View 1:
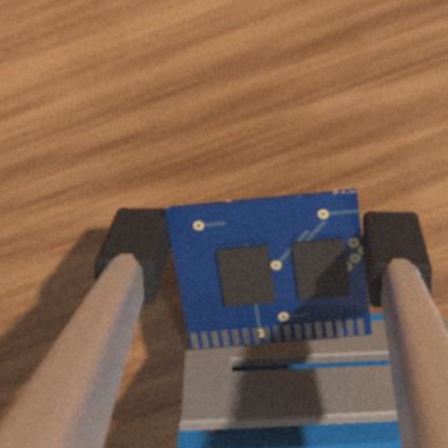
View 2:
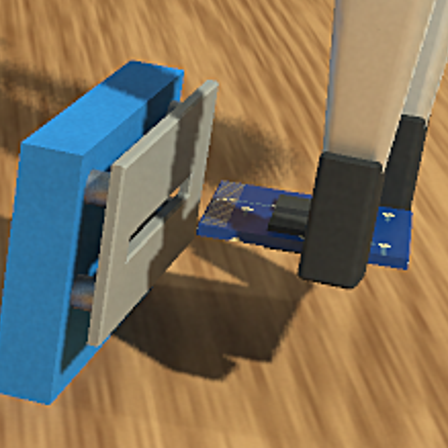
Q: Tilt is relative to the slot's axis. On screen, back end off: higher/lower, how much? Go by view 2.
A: Higher, 2.6°
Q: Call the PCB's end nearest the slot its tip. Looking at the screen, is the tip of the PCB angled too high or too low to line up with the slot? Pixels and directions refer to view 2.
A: Too low
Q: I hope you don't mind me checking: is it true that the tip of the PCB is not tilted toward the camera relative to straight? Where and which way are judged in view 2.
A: No
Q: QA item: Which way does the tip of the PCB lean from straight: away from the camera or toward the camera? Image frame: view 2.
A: The tip leans 6.5° toward the camera.
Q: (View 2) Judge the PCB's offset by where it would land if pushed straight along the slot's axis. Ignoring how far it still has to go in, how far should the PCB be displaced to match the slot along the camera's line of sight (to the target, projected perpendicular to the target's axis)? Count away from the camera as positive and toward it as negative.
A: -8.3 mm
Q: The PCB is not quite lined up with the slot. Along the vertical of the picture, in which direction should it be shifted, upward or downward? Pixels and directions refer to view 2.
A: Downward
